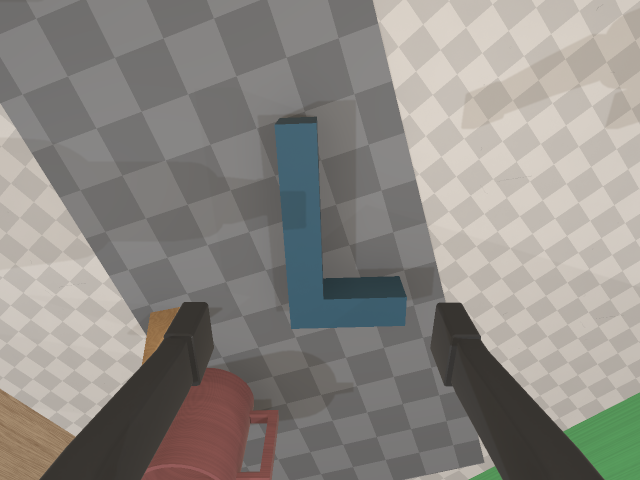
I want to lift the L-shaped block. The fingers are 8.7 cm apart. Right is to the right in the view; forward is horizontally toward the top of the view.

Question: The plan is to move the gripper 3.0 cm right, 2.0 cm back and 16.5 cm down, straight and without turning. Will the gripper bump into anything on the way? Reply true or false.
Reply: true
